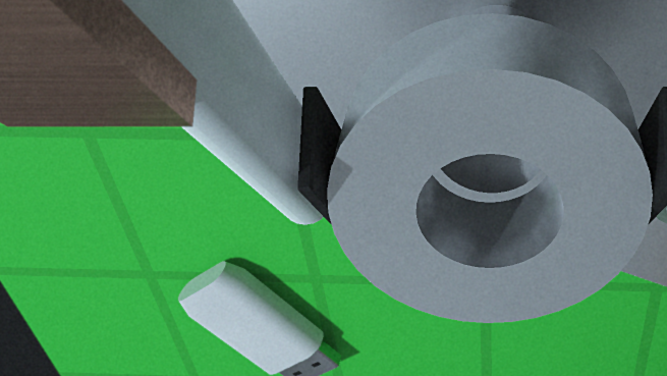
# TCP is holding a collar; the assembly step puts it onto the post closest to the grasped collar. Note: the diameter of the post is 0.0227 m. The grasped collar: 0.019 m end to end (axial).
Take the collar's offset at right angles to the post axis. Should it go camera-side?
No.
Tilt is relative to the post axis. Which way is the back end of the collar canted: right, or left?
It's canted right.
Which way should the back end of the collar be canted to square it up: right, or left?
It should be canted left.
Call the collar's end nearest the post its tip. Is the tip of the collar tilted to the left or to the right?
The tip is tilted to the left.
